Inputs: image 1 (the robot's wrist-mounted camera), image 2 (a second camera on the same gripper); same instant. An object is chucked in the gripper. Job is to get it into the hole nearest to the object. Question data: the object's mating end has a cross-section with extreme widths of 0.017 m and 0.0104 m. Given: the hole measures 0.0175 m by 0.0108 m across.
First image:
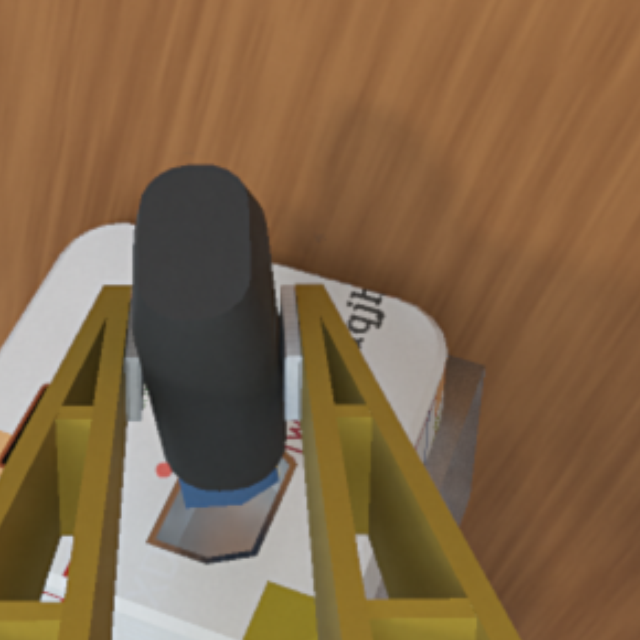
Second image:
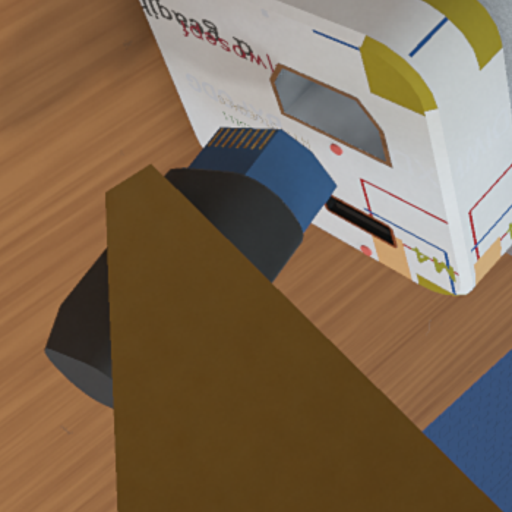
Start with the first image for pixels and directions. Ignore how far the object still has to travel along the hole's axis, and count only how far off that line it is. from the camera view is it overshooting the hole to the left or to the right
to the right

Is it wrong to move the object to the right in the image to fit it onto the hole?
Yes

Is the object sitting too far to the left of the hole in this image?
No

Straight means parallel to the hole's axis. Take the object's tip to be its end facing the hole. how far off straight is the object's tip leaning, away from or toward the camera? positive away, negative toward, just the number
+7°

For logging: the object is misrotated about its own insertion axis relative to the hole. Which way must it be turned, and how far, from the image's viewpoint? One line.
clockwise 23 degrees

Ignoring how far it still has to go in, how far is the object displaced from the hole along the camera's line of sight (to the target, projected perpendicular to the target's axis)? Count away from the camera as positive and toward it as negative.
+0.8 mm

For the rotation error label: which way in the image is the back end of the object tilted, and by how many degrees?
Left, 3°
